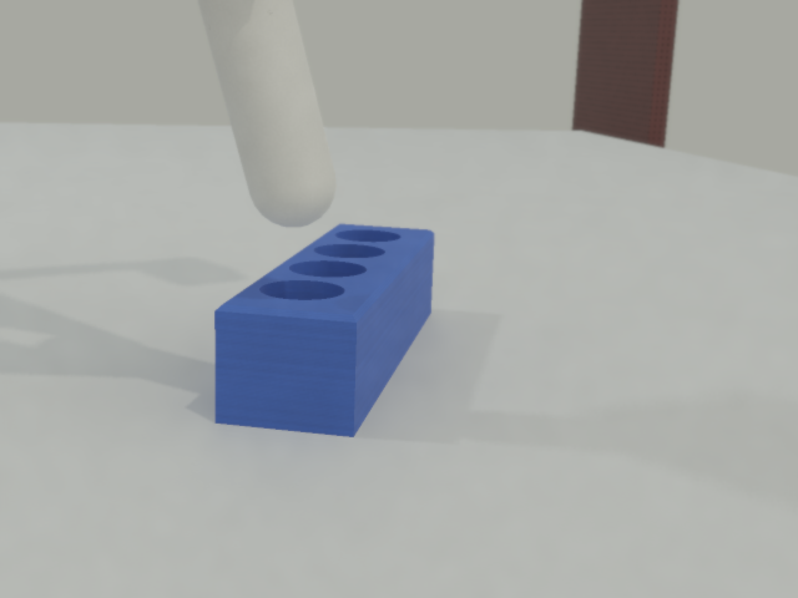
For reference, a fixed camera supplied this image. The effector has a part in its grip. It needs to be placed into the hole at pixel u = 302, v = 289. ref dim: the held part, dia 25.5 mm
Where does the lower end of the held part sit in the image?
[303, 225]

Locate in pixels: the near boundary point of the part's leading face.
[303, 226]

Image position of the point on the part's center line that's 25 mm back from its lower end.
[281, 141]

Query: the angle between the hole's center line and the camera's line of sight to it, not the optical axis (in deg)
77

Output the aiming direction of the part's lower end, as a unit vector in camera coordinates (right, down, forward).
[0.23, 0.94, 0.25]

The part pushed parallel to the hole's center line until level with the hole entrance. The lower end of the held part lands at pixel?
[302, 300]

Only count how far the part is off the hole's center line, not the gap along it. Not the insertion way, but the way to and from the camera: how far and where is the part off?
13 mm too close to the camera

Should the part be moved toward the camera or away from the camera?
away from the camera
